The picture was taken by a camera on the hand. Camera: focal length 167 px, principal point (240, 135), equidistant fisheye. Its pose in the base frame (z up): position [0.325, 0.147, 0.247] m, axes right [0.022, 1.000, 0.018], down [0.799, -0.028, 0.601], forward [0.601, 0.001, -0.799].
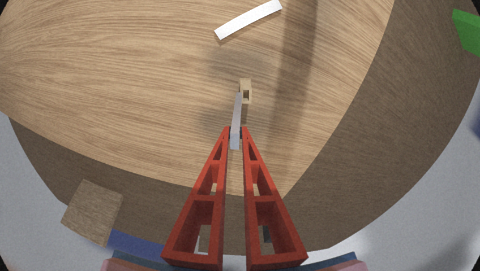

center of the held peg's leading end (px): (239, 97)
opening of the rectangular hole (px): (246, 95)
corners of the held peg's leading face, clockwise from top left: (236, 92), (242, 92), (241, 103), (236, 103)
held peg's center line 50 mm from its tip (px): (237, 115)
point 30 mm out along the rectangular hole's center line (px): (247, 105)
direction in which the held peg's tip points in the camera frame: [0.03, -0.56, 0.83]
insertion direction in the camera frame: [-0.02, -0.60, 0.80]
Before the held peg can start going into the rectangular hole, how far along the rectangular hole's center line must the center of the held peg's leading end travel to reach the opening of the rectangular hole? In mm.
Hard to tell at this size: probably 0 to 16 mm. A closer look would help.
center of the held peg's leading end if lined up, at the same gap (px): (246, 98)
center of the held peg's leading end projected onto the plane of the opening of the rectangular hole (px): (239, 95)
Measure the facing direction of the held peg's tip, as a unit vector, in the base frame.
[0.05, 0.05, -1.00]
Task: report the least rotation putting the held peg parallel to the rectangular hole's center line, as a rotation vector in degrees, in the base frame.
[-3, 3, 0]
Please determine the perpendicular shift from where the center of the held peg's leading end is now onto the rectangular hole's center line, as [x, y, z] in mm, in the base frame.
[0.4, 9.6, 0.0]
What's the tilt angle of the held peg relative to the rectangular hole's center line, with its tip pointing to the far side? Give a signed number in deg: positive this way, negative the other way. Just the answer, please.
2.9
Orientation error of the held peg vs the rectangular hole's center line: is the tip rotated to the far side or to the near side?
far side
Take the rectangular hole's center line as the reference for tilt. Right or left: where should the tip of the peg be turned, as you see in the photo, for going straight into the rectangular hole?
left
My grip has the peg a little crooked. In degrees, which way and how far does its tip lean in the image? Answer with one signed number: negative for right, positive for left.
-2.7°
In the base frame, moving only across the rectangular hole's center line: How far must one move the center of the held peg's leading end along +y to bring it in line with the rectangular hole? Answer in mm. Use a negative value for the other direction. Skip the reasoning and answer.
10
